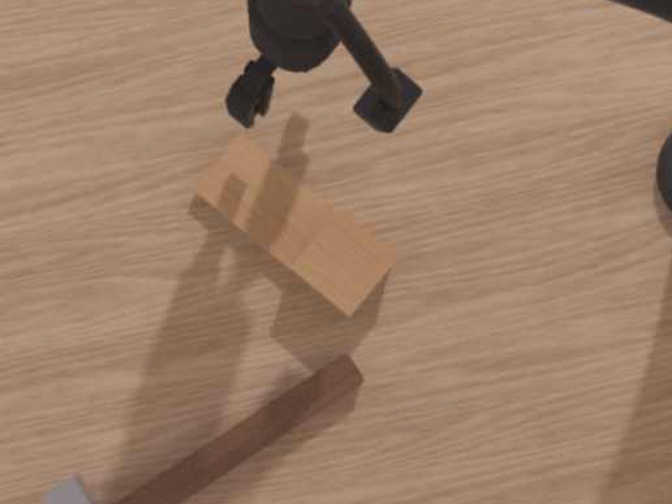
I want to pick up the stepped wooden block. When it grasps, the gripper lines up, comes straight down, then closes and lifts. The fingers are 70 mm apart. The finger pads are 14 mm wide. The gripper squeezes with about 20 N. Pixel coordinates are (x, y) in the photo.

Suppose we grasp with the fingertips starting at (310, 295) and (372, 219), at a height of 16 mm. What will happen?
It's held firmly, and lifts cleanly.
